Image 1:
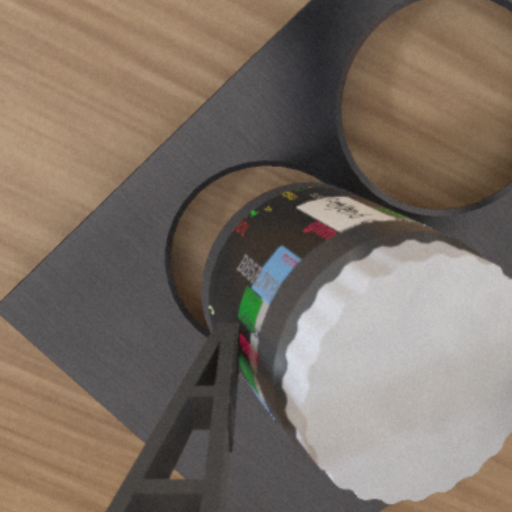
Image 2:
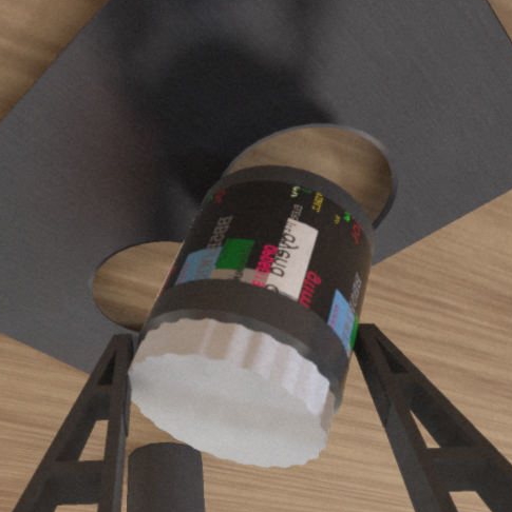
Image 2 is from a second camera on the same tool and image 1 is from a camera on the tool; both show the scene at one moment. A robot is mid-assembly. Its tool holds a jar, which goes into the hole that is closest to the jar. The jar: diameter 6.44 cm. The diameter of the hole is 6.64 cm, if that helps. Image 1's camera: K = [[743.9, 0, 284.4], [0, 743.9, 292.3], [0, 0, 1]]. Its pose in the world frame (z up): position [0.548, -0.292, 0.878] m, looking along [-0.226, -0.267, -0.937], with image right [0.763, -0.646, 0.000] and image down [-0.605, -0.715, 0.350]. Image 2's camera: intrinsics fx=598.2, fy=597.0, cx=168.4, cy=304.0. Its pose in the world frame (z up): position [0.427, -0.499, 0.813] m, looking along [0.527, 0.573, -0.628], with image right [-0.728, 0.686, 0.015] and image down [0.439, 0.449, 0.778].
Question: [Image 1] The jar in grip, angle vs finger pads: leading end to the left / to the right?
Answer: left
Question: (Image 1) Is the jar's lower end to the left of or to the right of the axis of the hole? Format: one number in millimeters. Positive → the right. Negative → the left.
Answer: +9.7
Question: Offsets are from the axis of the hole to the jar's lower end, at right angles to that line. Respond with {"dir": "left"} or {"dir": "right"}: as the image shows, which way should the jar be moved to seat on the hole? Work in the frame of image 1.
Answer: {"dir": "left"}
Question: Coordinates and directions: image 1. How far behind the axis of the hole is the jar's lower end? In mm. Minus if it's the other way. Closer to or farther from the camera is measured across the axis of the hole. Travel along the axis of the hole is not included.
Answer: +0.3
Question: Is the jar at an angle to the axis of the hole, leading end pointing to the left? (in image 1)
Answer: yes
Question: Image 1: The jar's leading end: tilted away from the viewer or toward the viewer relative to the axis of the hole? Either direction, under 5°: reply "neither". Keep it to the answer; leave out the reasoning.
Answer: neither
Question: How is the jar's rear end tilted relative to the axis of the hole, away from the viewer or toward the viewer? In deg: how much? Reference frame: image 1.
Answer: 1° toward
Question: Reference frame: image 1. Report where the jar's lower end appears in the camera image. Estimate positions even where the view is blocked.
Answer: (297, 281)
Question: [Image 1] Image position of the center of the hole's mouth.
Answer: (268, 263)
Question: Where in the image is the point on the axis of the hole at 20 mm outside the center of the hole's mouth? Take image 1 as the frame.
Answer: (267, 283)
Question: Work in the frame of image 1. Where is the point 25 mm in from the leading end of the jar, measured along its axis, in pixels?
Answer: (330, 307)
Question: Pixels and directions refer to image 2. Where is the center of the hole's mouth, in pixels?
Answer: (303, 202)
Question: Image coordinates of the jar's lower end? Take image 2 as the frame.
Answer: (284, 232)
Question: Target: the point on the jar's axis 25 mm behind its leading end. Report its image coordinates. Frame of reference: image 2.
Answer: (267, 282)
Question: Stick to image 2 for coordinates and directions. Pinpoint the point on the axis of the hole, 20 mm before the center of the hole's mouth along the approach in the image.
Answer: (312, 238)
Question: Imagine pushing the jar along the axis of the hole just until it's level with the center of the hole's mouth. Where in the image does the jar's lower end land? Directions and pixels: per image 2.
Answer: (278, 202)
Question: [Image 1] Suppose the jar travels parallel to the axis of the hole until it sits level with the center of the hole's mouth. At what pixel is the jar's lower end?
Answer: (297, 265)
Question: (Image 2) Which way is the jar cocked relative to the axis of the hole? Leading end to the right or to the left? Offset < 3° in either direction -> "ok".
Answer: right
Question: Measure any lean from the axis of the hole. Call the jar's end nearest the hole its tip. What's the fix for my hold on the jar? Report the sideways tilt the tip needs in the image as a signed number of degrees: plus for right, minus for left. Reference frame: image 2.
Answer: -21°
